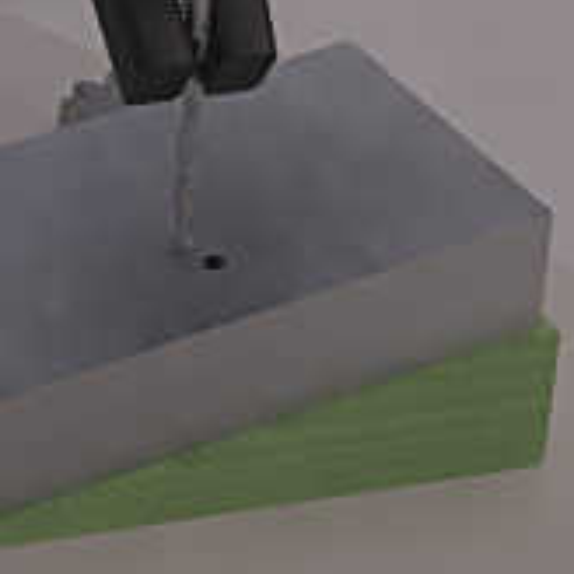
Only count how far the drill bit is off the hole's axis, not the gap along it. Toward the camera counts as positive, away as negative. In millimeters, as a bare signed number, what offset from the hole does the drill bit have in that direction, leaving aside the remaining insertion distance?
-4.5
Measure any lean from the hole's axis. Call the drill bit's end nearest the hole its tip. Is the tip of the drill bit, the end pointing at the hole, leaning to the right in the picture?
No
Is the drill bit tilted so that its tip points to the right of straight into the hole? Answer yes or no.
no
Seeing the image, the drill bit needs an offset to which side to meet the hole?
The right
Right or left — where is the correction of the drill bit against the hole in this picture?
Right
